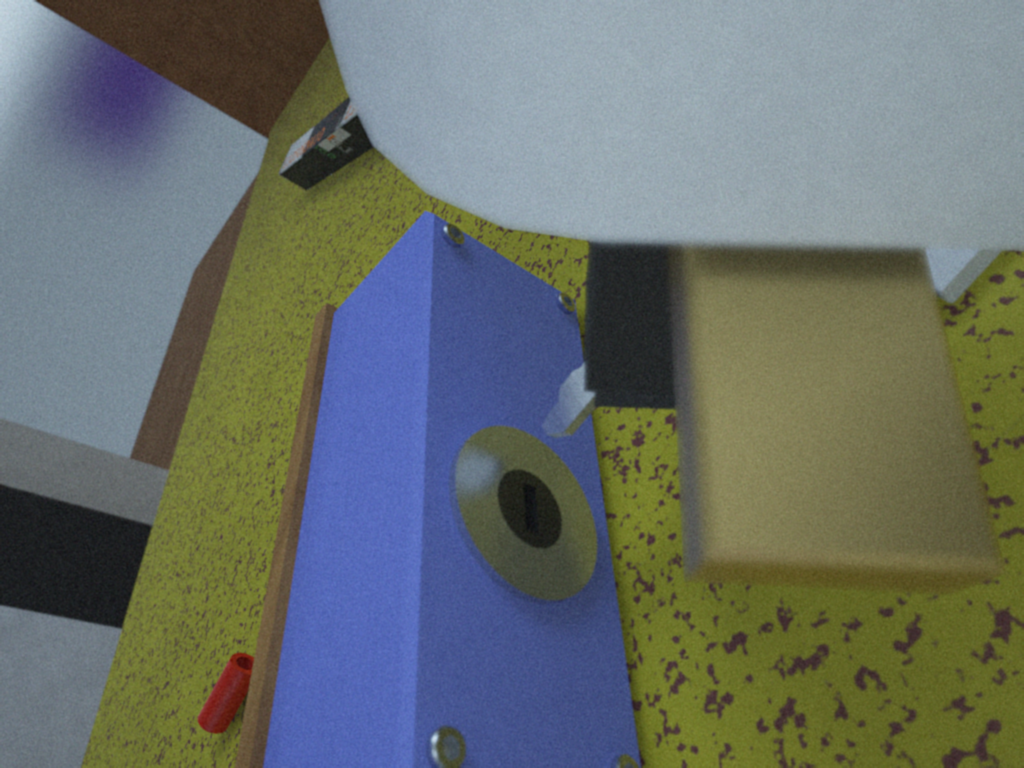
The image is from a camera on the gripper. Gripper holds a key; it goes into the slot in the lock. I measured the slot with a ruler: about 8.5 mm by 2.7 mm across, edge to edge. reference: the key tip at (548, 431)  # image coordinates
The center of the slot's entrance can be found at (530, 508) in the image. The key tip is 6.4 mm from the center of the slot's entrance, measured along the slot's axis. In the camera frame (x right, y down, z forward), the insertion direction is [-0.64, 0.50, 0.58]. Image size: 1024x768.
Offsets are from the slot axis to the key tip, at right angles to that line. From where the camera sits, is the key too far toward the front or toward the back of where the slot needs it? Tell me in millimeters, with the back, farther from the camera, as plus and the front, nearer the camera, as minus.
+6.8 mm

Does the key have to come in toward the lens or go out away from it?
in

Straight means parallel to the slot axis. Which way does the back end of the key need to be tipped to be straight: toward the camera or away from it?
The back end needs to be tipped toward the camera.

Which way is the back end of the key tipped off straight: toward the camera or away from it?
The back end is tipped away from the camera.

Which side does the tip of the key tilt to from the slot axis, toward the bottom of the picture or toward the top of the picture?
Down

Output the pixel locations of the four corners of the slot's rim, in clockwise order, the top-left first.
(522, 482), (535, 487), (538, 534), (525, 529)

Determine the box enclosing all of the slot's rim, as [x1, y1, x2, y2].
[522, 482, 538, 534]

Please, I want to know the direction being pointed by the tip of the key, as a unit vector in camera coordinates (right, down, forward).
[-0.58, 0.74, 0.34]

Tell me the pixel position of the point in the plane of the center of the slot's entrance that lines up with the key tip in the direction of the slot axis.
(523, 449)
